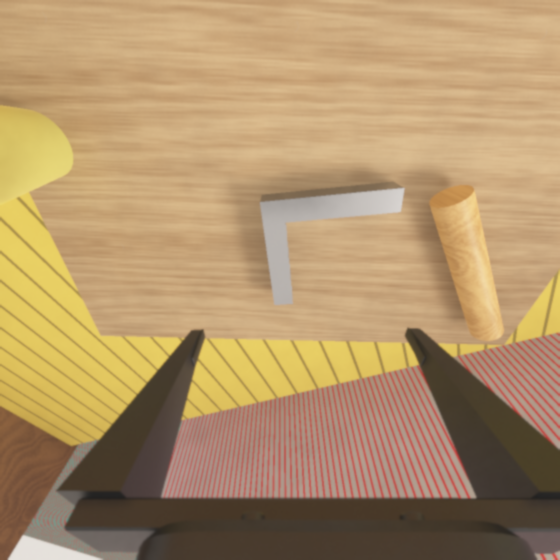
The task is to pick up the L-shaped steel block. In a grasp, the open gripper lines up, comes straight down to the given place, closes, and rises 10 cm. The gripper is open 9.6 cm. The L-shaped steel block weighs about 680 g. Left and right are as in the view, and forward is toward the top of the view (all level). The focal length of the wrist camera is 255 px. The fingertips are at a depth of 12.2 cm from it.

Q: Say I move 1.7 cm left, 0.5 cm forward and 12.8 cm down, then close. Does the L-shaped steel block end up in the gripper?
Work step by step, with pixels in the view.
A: Open fingertips: (221, 225) and (329, 224)
Their height above the table: 1.2 cm
Way in: clear.
The fingers overlap it by 1.1 cm from their tips.
Width at the pads: 1.8 cm
Once gripped, the pads press on it about 5° from head-on.
Weight: about 680 g
Center of mass: (305, 230), 2.9 cm horizontally from the middle of where it's gripped
The pads can hold that.
Answer: Yes

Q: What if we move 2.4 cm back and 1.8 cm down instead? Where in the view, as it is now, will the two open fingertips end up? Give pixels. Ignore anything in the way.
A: (218, 340) and (382, 338)

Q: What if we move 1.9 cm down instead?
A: (213, 308) and (391, 306)

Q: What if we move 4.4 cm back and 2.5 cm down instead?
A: (225, 353) and (371, 352)

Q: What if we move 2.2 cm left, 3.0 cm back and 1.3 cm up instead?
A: (164, 393) and (355, 392)

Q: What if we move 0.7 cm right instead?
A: (219, 333) and (420, 331)

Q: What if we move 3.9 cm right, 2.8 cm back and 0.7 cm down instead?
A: (285, 359) and (457, 358)

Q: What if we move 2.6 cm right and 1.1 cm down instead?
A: (260, 317) and (447, 315)

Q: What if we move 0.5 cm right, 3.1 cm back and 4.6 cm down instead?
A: (235, 318) and (373, 317)
